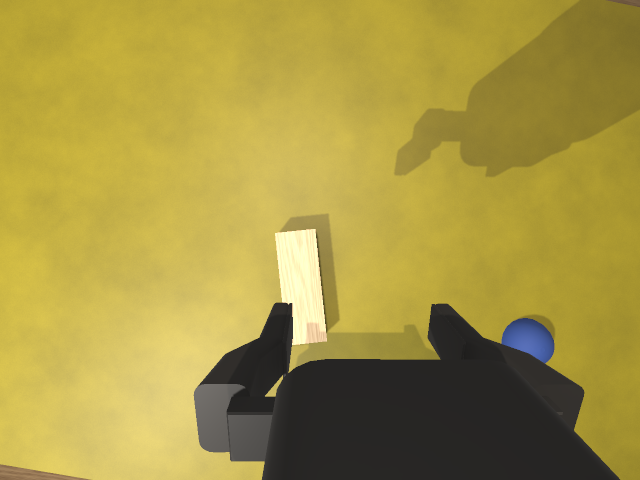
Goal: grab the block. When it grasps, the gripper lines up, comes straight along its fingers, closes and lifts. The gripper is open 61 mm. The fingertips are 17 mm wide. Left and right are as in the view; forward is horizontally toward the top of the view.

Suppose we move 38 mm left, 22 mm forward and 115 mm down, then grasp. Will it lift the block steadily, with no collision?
No.

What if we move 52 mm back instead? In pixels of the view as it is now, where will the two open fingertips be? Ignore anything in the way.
[292, 437] and [428, 436]

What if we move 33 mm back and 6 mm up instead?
[291, 401] and [434, 401]

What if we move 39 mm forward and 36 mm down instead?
[297, 233] and [404, 234]
